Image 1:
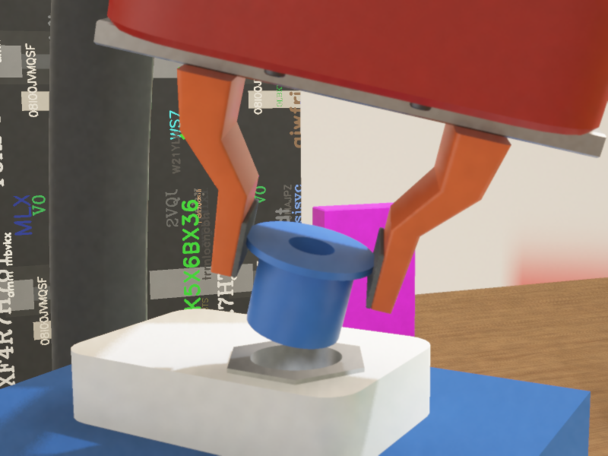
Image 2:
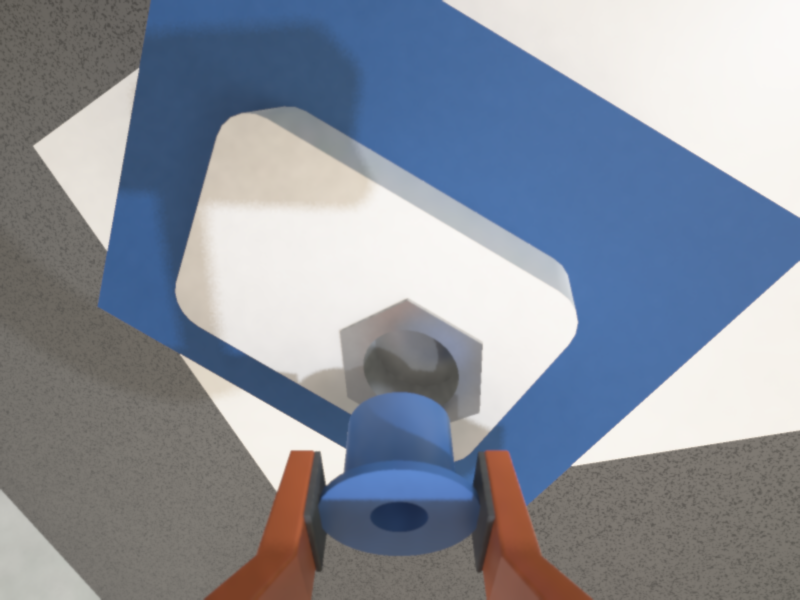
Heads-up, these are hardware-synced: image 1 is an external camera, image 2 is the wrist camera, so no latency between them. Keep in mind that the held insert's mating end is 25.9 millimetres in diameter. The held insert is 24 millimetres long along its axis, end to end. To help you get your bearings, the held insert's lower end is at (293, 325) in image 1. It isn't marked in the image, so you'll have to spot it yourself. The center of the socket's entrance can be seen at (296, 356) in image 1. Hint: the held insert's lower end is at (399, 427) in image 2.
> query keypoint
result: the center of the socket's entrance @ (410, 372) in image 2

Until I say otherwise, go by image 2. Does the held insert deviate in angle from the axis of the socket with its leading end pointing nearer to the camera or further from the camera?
Nearer

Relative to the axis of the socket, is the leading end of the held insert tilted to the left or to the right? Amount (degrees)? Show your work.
Leading end at (399, 427)
20 mm back along its center line: (399, 500)
If it were straight, that would be at (378, 489)
The difference has a component of 24.0 px to the right
At about 4.59 px/mm, that's 24.0 / 4.59 = 5.2 mm
Its rear end leans asin(5.2 / 20) = 15° that way, so its leading end points to the left
=> Left, 15°

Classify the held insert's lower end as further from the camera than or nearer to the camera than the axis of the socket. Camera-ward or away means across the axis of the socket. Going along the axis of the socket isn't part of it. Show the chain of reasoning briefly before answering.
Image 2: leading end at (399, 427), socket at (410, 372)
Image 1: leading end at (293, 325), socket at (296, 356)
Let g be the gap along the axis, d the offset away from image 2's camera, and s the offset to the right in image 2
s ≈ 2.1 mm
In image 2 it looks 13.8 mm out along the axis: 0.6 g + 0.8 d - 0.01 s = 13.8
In image 1 it looks 8.3 mm out along the axis: 0.96 g - 0.27 d - 0.09 s = 8.3
Solving: g = 11.3 mm, d = 8.8 mm
=> Further
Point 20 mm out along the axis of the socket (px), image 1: (295, 287)
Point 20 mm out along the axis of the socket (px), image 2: (391, 422)
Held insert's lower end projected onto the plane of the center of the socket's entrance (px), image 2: (408, 399)
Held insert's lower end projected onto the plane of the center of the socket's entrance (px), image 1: (293, 365)
